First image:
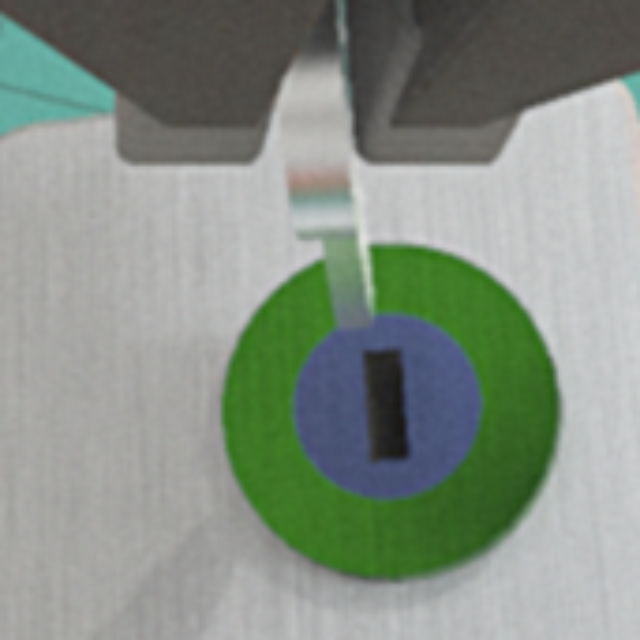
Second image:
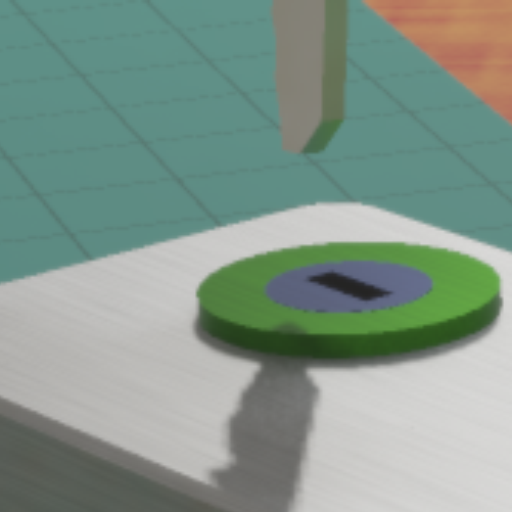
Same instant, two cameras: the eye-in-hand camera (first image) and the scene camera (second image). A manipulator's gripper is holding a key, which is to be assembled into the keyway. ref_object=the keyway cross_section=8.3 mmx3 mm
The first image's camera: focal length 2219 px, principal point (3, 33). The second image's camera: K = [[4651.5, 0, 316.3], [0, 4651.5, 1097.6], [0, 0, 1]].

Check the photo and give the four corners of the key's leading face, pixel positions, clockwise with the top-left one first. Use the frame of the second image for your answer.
(282, 149), (305, 148), (322, 152), (299, 154)
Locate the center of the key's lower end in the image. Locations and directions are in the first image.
(354, 290)
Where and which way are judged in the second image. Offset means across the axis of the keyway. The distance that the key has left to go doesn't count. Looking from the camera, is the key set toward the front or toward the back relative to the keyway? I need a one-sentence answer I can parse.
It is set toward the back.
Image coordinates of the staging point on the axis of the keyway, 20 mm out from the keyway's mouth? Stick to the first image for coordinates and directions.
(331, 328)
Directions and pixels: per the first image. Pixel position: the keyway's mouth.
(385, 404)
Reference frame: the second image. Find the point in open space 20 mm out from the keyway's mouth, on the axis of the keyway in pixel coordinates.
(339, 41)
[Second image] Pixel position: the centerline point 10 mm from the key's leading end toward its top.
(306, 25)
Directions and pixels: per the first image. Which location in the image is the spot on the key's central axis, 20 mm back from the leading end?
(335, 177)
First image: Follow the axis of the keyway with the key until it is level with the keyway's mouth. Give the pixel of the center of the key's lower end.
(380, 330)
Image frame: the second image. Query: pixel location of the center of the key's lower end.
(302, 151)
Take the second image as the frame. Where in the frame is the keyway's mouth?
(348, 286)
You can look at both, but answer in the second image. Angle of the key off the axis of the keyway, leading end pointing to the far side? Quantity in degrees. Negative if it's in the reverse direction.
-7
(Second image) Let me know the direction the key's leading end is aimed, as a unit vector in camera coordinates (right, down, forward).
[-0.04, 0.94, 0.35]
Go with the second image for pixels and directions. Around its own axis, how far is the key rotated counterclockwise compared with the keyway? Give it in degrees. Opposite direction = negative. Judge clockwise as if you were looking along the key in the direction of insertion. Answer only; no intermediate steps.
0
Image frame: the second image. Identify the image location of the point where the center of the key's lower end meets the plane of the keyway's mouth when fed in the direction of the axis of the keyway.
(307, 271)
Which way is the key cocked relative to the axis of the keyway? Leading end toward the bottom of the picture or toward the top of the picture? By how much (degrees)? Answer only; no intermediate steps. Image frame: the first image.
3 deg down
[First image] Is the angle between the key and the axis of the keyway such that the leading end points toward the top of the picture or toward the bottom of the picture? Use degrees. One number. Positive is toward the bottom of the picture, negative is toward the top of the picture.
3
